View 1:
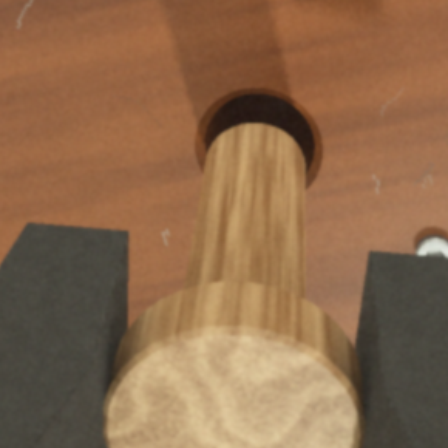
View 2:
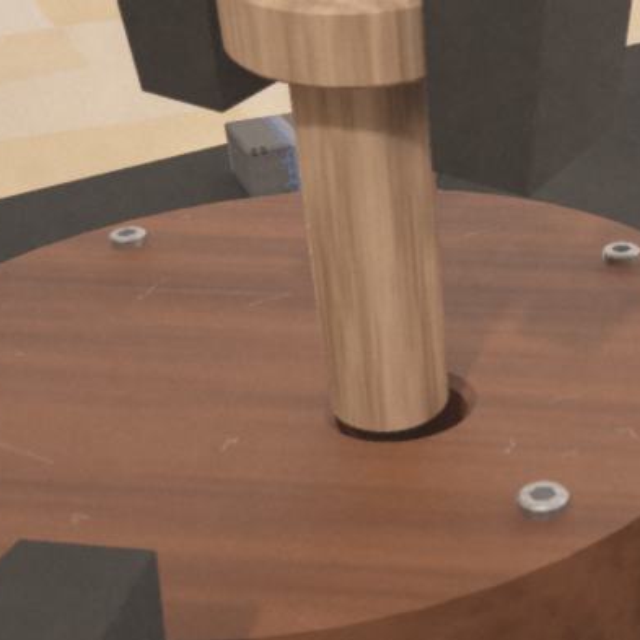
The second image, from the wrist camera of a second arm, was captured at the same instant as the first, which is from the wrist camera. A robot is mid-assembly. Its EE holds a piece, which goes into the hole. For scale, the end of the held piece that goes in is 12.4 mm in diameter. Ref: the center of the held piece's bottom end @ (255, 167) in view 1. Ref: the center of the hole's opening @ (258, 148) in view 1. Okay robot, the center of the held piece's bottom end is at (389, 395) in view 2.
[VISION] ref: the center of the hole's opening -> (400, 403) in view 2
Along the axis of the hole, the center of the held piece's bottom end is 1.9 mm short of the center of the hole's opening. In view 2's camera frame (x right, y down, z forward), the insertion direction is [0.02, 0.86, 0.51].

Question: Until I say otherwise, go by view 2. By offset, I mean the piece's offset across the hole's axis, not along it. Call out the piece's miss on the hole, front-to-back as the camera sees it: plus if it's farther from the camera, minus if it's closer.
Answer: -1.4 mm
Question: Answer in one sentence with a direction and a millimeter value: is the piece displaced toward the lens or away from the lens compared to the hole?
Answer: It is displaced 1.4 mm toward the lens.
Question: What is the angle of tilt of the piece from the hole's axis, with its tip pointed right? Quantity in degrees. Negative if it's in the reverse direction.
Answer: -1
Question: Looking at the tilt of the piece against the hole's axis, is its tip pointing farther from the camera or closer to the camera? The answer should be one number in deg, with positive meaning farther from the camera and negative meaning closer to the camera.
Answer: 8
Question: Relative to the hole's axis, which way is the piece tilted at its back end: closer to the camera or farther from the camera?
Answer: closer
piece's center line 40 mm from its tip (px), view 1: (236, 388)
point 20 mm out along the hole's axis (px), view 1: (233, 220)
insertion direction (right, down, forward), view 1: [0.13, -0.37, 0.92]
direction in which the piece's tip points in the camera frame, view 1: [0.04, -0.46, 0.89]
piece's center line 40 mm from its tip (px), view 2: (354, 24)
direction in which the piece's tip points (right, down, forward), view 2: [-0.03, 0.78, 0.62]
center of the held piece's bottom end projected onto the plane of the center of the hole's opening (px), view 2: (390, 410)
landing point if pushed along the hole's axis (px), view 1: (257, 161)
